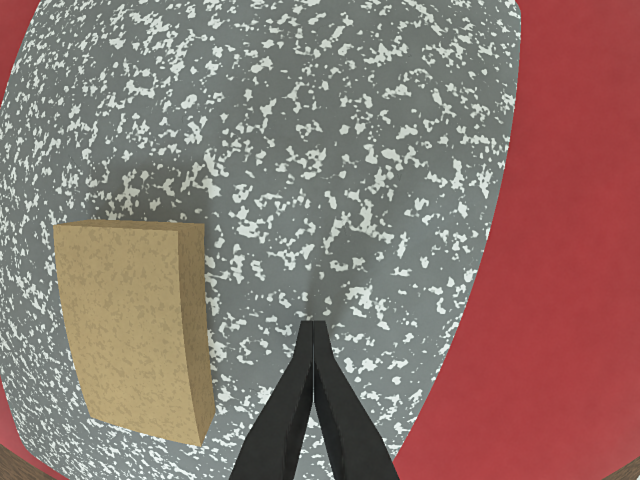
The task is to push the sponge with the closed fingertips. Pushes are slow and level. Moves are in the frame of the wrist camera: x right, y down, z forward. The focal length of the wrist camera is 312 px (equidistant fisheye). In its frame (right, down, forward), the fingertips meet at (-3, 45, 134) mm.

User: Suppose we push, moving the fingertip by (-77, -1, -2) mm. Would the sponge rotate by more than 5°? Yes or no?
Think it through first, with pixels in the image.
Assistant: The push goes from (313, 341) to (154, 332).
In the image, it goes mostly left.
The center of mass is at (134, 333). Projected to the push's height, it's at (141, 327).
The push's line passes through the center of mass.
Pushing left, through the center of mass, slides it with almost no turn.
Answer: No

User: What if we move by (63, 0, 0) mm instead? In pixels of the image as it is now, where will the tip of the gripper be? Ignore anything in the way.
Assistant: (447, 336)
